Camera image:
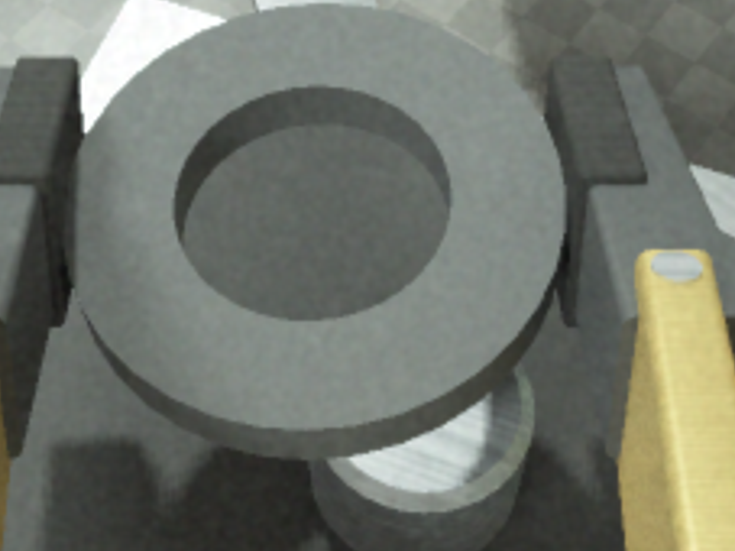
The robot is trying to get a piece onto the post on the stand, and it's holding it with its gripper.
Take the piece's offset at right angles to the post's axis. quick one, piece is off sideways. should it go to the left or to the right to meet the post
to the right

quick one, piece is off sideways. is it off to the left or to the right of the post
to the left

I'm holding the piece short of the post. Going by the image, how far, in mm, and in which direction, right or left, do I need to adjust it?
13 mm, right

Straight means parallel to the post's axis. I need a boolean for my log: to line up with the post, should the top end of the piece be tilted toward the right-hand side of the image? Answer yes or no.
yes

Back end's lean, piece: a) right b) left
b

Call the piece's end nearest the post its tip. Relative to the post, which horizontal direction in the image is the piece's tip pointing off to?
Right

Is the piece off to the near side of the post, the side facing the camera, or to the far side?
far
